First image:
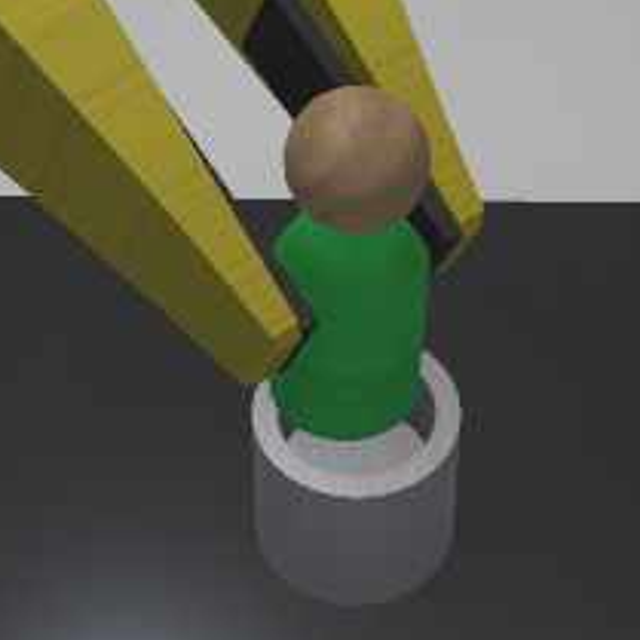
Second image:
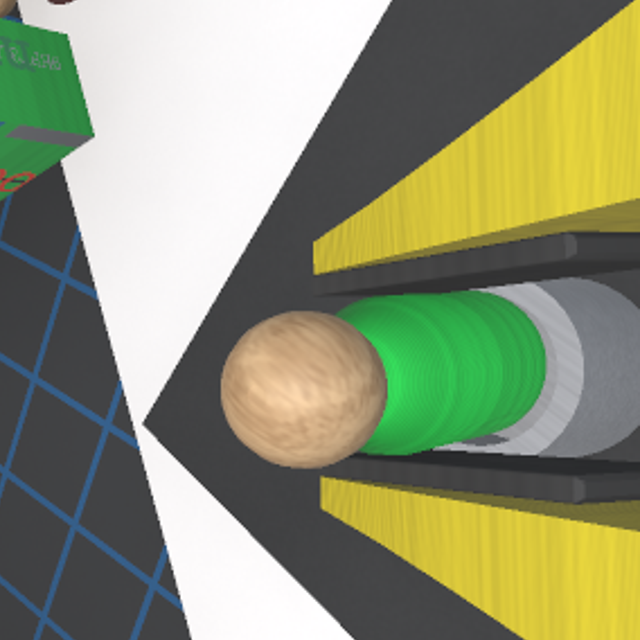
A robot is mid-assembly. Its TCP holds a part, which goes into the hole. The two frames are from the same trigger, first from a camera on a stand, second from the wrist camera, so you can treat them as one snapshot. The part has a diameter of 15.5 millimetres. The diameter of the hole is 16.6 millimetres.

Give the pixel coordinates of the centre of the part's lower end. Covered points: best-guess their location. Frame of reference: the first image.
(343,386)

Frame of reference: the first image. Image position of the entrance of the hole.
(356,411)

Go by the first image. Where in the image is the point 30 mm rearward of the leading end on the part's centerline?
(355,180)

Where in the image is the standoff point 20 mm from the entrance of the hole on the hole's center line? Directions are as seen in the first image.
(358,290)

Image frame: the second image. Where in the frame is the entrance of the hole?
(476,370)

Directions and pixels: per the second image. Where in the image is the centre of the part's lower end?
(471,362)

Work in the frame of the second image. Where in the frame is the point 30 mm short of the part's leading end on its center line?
(318,386)

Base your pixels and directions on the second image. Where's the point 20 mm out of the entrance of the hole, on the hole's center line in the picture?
(378,372)

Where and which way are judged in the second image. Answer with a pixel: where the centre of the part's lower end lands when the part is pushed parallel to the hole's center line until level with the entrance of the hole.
(488,362)

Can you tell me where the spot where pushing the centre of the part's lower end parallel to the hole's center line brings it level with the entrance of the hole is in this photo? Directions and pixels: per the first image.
(343,407)

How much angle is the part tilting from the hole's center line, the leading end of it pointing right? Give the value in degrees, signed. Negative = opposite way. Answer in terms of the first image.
-2

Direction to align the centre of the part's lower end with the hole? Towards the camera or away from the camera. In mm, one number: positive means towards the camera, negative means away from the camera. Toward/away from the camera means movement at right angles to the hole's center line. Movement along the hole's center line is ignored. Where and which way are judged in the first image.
0

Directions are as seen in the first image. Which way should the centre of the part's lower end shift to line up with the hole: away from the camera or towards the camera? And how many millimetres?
0 mm

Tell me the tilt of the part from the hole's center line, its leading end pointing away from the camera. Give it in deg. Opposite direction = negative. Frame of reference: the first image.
-3
